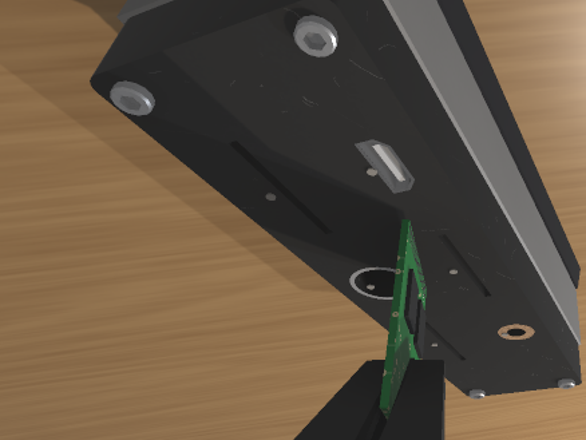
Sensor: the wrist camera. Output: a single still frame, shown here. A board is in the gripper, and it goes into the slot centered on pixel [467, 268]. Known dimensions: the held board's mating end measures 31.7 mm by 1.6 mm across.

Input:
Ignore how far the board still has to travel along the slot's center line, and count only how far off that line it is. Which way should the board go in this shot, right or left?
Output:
It should go right.
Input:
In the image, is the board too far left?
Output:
Yes
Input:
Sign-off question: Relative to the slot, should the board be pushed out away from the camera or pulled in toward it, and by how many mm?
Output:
Out away from the camera, 6 mm
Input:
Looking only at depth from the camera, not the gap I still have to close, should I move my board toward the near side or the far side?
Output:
Toward the far side.
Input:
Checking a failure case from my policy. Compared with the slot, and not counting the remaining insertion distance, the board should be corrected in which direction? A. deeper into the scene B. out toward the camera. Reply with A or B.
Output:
A
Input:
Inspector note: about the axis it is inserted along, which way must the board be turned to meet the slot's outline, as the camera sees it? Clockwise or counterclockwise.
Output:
counterclockwise
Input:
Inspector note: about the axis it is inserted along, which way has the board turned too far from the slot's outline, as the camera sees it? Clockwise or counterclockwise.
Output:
clockwise
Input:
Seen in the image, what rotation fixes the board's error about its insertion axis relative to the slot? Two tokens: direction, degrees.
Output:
anticlockwise 18.7
